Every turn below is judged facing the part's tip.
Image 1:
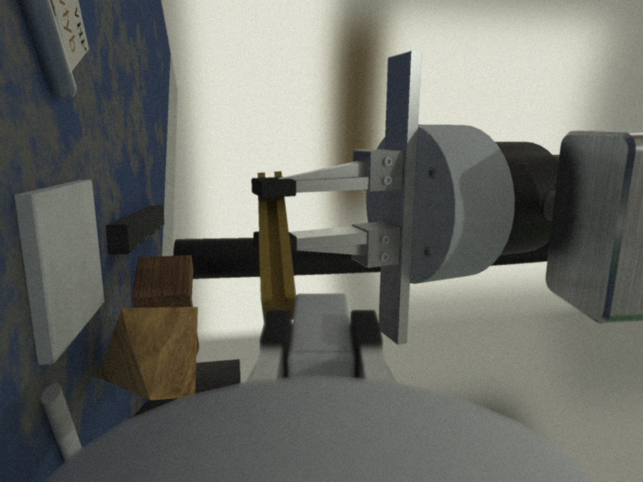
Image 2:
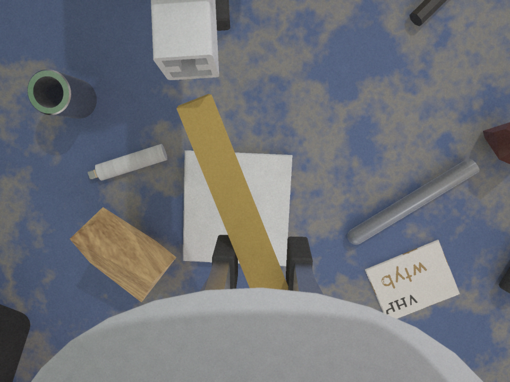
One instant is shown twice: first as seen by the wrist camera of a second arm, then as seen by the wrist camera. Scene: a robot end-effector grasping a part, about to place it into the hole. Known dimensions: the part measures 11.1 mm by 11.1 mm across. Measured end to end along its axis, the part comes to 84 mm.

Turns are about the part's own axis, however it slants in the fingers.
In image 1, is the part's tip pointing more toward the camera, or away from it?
toward
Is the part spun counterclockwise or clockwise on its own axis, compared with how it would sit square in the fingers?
counterclockwise
